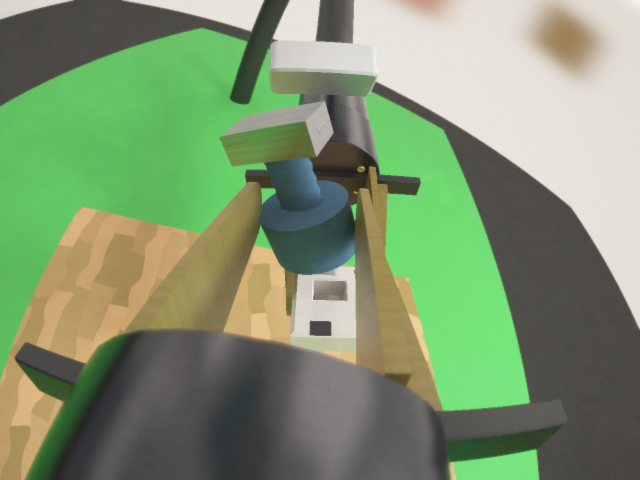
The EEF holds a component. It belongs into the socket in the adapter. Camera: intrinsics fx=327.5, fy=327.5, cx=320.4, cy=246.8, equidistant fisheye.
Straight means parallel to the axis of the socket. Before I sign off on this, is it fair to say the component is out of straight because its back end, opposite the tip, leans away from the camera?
Yes
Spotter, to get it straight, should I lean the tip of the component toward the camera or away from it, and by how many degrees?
Away from the camera, 4°
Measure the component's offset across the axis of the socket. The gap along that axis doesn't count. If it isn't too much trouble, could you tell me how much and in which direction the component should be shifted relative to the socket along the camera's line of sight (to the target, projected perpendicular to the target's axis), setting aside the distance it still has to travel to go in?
2.7 mm toward the camera
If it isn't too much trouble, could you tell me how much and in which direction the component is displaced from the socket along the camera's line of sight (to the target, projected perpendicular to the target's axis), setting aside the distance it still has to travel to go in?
2.7 mm away from the camera
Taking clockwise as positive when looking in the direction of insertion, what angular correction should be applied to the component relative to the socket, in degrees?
-18°
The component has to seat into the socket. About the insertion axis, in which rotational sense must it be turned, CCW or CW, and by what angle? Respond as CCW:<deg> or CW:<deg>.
CCW:18
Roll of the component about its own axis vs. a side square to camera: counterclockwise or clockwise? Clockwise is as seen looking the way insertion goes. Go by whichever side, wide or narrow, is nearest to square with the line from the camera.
Clockwise
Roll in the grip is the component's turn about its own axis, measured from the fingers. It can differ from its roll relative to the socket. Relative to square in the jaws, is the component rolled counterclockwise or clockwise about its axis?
Clockwise
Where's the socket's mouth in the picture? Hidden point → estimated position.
[329, 289]
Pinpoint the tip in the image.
[324, 267]
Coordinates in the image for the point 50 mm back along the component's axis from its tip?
[290, 172]
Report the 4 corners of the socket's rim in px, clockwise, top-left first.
[313, 279], [345, 280], [346, 300], [313, 299]
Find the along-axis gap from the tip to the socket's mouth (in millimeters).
13.3 mm
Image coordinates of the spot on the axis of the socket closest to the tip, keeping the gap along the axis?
[331, 272]
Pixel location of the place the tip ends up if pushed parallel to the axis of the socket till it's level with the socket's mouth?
[322, 284]
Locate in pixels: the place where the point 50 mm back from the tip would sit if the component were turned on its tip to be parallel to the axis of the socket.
[331, 175]
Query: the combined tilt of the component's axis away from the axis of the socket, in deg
18°
